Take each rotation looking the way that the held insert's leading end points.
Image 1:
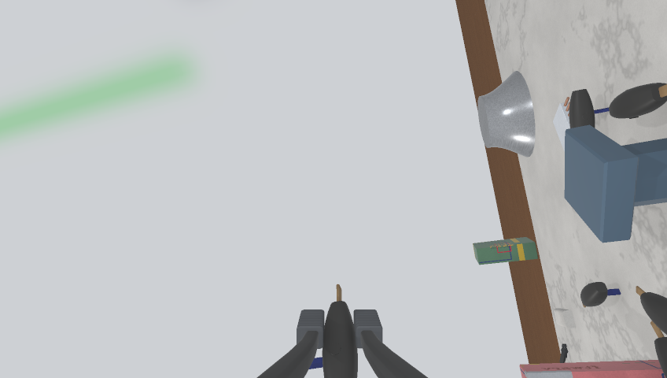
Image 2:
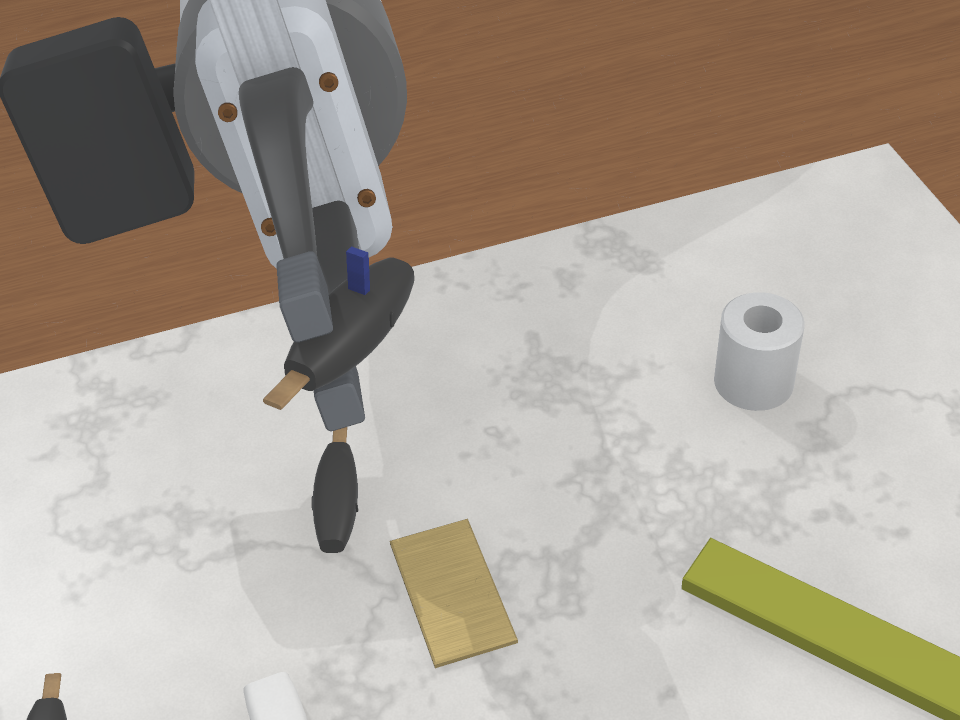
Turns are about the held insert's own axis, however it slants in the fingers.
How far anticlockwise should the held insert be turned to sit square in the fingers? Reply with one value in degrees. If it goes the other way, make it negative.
-17
